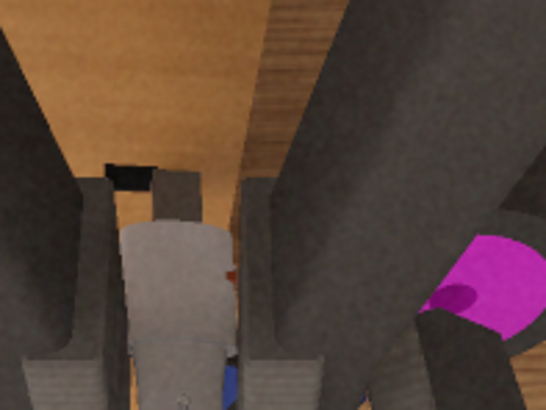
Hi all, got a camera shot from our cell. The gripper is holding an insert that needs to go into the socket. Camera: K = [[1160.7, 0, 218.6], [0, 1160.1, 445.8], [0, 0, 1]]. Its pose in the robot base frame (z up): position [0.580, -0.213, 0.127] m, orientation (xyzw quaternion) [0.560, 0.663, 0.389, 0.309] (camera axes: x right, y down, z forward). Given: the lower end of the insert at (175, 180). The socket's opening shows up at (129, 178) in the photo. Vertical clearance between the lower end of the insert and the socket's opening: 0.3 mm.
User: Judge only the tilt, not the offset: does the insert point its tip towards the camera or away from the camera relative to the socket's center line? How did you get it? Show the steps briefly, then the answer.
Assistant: If it were straight, the insert would be seen about 47° from end-on
It's seen about 49° from end-on
Its rear end leans 49 - 47 = 2° away from the camera, so its tip points towards the camera
Answer: Towards
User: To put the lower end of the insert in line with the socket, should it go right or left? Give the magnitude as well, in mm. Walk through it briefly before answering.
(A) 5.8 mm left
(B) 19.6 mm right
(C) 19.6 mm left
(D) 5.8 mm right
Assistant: Tip at (175, 180), socket at (129, 178)
Gap along the axis ≈ 0.3 mm
Pushed straight in, it lands at (175, 179)
Its miss has a component of 45.5 px right
Scale that way ≈ 7.81 px/mm
Offset = 45.5 / 7.81 = 5.8 mm
Answer: A
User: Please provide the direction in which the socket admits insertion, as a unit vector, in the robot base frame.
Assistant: [0.00, 0.00, -1.00]
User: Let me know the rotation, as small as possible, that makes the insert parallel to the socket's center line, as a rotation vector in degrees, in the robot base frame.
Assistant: [1, -2, 0]
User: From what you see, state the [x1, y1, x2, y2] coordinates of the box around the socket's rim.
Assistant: [104, 164, 156, 192]
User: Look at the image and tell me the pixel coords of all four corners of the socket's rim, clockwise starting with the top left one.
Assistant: (105, 164), (156, 167), (153, 192), (104, 189)
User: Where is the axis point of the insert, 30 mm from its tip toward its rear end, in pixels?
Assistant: (180, 379)
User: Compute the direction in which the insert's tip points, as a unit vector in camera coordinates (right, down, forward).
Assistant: [-0.04, -0.88, 0.47]
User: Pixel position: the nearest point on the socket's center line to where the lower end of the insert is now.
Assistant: (129, 180)
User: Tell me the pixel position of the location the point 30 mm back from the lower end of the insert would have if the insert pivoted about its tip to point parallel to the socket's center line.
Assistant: (177, 374)
